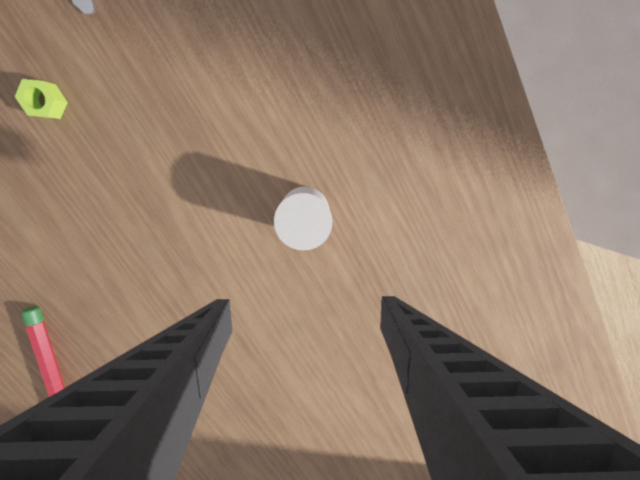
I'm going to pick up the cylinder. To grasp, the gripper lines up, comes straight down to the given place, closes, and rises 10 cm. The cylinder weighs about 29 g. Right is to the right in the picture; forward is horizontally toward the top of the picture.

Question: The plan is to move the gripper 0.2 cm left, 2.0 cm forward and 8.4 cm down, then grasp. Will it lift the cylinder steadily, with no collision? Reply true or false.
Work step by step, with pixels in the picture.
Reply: Open fingertips: [260, 218] and [351, 217]
Their height above the table: 2.1 cm
Way in: clear.
The fingers overlap it by 1.8 cm from their tips.
Width at the pads: 3.2 cm
Once gripped, the pads press on it head-on.
Weight: about 29 g
Center of mass: [304, 216], 0.1 cm horizontally from the middle of where it's gripped
The pads can hold that.
Answer: true

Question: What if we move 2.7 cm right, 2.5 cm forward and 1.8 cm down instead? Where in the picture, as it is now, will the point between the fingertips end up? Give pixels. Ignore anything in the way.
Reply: [372, 237]

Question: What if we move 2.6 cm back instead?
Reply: [307, 373]

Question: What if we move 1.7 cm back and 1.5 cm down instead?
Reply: [307, 332]

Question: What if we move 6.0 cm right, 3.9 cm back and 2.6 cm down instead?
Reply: [430, 357]

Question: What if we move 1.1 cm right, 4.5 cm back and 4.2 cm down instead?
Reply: [328, 350]

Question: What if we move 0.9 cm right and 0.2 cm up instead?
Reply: [331, 315]

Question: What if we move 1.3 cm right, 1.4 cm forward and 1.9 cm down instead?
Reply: [336, 262]
